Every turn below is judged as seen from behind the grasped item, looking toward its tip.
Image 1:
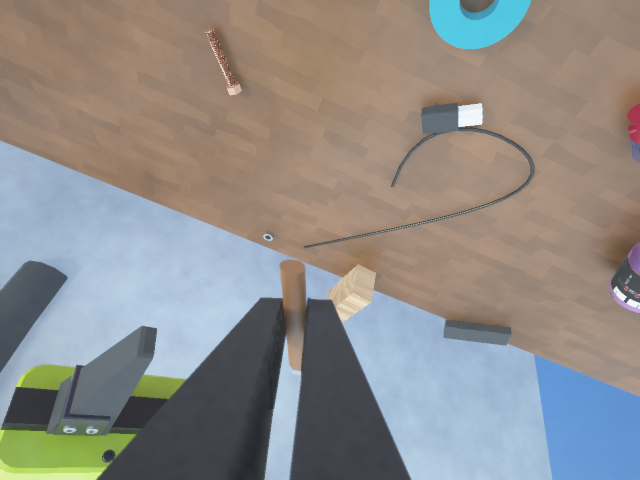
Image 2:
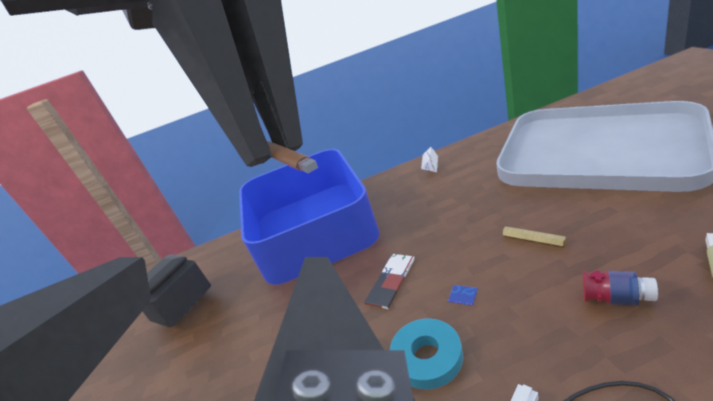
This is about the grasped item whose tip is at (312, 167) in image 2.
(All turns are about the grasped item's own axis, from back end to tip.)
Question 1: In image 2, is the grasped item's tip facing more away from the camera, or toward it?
toward

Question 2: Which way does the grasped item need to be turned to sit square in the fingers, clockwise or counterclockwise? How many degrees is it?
10° counterclockwise
